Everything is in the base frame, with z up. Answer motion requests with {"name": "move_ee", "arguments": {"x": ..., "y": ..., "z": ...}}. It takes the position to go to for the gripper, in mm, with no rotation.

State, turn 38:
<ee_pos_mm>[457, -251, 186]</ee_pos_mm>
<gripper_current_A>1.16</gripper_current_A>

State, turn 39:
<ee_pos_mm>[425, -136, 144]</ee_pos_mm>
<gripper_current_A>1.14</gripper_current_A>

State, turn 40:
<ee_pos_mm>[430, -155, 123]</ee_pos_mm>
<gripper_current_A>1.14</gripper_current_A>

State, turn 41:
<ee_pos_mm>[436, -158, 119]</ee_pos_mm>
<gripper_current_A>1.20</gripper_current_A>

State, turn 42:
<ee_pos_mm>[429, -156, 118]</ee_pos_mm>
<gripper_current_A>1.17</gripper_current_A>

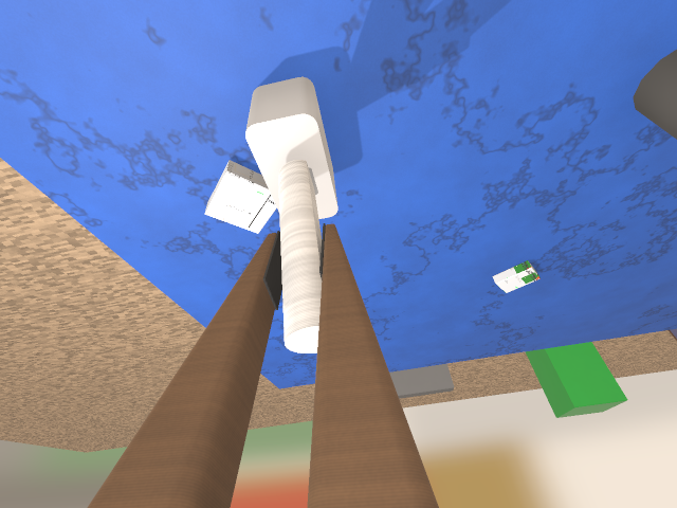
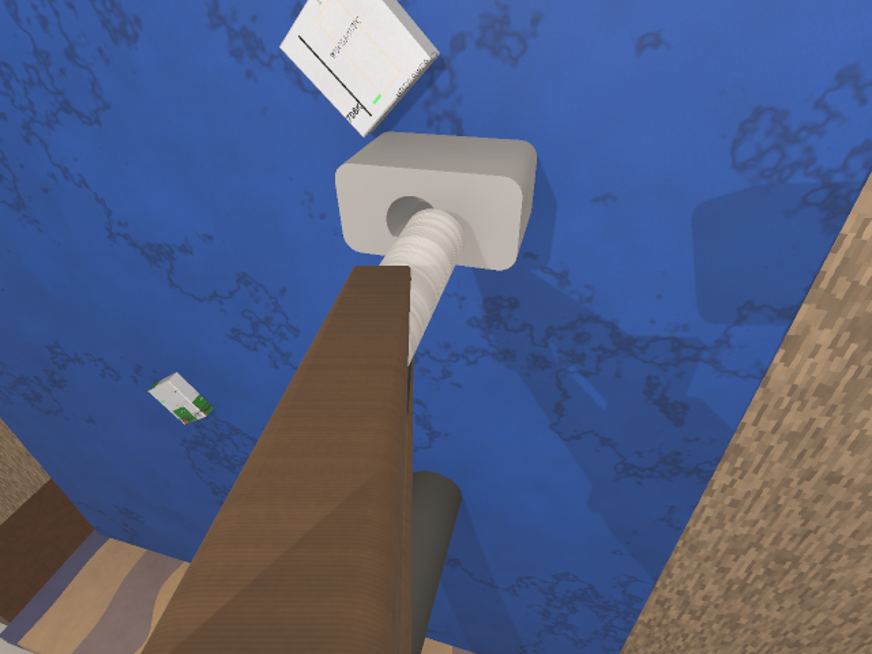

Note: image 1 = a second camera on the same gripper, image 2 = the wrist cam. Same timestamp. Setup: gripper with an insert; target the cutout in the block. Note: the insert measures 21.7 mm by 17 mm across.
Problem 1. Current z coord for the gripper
118
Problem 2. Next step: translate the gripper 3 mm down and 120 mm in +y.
{"name": "move_ee", "arguments": {"x": 429, "y": -36, "z": 115}}
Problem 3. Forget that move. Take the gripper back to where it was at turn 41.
{"name": "move_ee", "arguments": {"x": 436, "y": -158, "z": 119}}
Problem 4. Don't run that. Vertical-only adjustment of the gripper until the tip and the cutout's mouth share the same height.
{"name": "move_ee", "arguments": {"x": 429, "y": -156, "z": 109}}
